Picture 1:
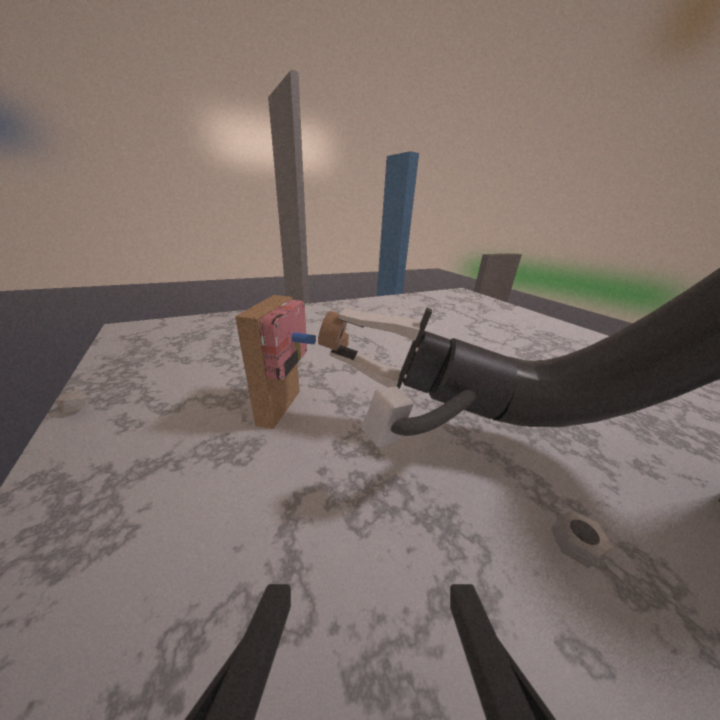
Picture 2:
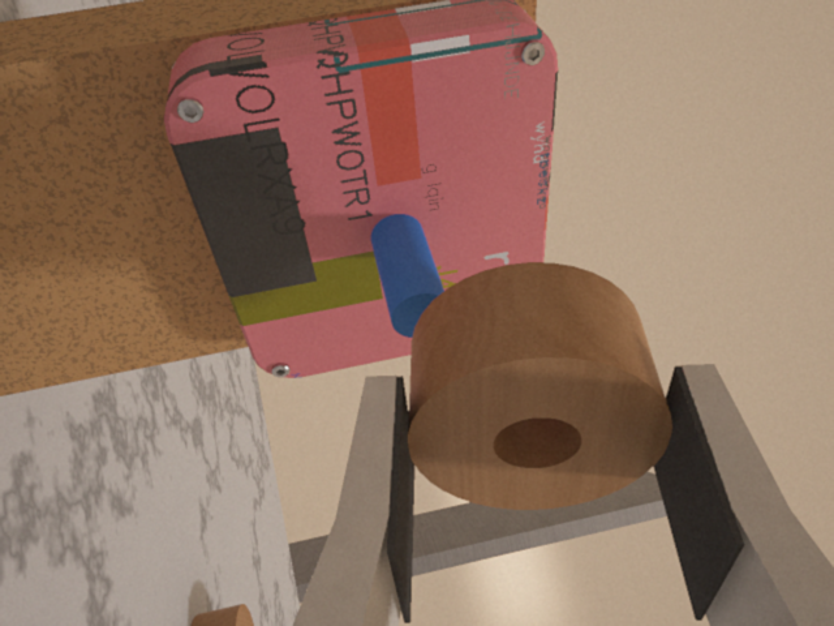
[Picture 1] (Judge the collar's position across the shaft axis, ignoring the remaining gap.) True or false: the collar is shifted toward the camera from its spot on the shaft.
True
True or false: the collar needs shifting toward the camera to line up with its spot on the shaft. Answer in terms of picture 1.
False
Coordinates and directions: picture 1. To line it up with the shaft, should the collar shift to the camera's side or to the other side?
the other side
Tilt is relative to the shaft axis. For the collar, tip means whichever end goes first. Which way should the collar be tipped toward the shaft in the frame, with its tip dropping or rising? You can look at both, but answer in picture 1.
dropping
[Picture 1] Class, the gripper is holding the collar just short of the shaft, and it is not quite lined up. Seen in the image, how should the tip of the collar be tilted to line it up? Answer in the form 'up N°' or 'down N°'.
down 12°
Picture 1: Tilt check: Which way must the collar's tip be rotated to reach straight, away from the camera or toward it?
The tip must be rotated 5° away from the camera.
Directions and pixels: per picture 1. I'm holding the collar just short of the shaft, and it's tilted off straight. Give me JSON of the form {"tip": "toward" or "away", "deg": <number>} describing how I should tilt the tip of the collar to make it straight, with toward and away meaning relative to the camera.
{"tip": "away", "deg": 5}
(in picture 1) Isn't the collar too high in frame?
Yes
